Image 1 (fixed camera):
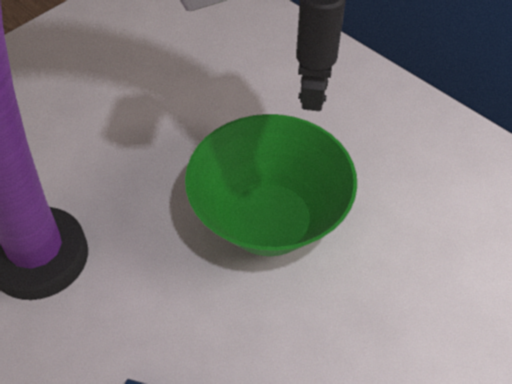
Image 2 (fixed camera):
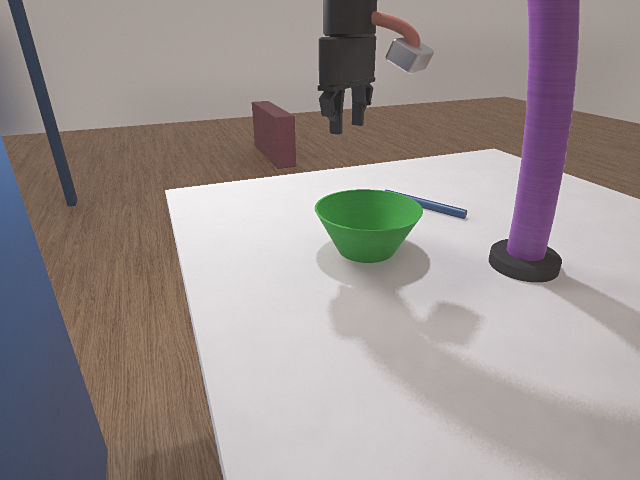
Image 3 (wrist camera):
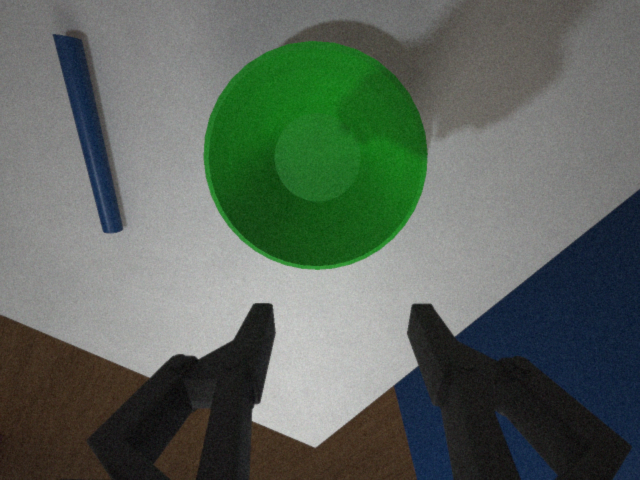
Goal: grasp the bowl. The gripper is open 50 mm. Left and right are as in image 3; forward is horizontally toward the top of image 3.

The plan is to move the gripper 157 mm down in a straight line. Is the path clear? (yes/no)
no
